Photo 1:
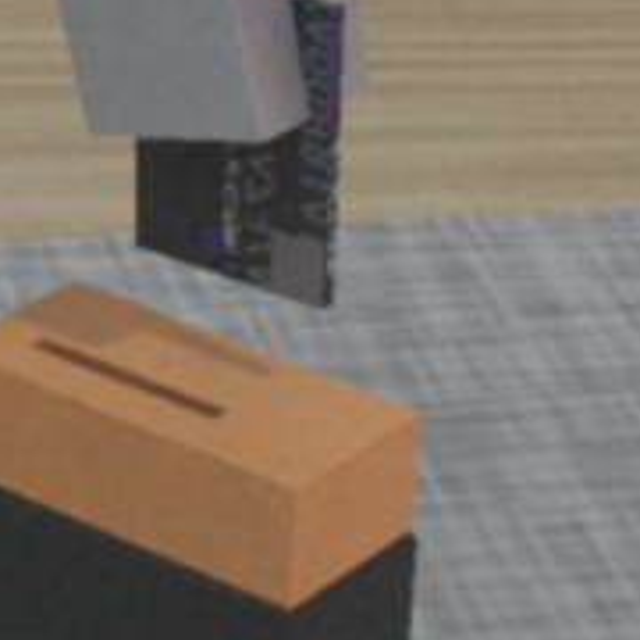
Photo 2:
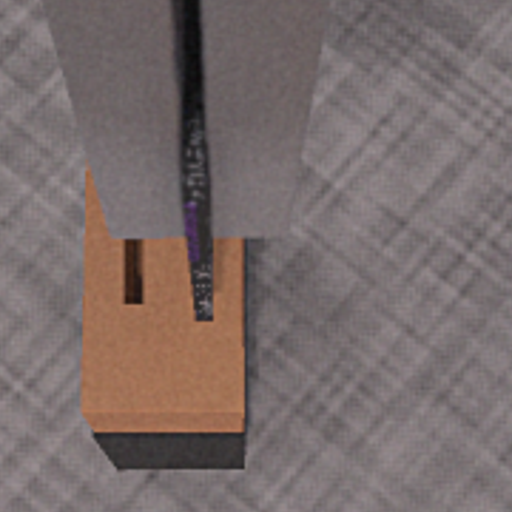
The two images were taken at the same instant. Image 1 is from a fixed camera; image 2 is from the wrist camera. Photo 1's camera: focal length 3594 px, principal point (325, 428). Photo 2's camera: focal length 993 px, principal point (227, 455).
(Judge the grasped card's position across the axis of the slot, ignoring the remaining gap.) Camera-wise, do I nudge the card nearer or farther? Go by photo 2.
farther

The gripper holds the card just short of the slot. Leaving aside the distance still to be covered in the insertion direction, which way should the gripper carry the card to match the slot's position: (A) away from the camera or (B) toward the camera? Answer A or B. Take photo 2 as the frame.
A

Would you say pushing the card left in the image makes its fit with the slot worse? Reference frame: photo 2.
No

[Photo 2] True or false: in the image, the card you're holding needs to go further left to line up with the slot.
True
